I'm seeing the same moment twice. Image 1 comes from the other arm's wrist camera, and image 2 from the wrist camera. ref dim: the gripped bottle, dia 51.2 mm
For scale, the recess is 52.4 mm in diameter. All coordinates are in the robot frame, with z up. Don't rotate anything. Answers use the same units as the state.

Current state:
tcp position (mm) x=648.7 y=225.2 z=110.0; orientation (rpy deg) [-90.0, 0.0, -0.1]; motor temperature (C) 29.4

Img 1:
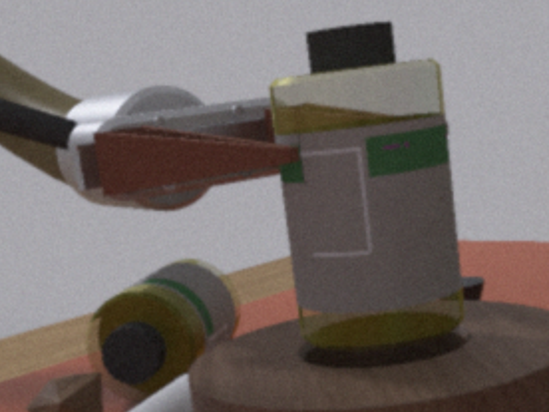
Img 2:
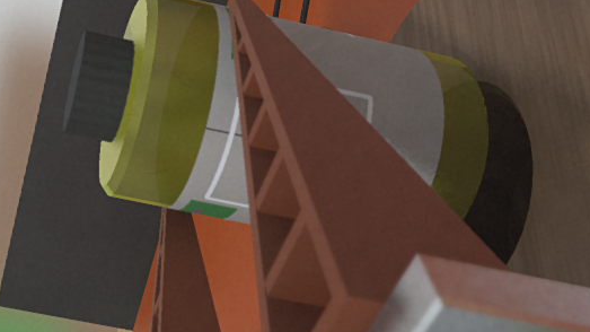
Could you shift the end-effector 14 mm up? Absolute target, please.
x=648.7 y=225.2 z=124.0
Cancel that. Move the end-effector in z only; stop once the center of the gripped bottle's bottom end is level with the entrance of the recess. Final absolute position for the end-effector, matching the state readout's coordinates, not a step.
x=648.7 y=225.2 z=103.8
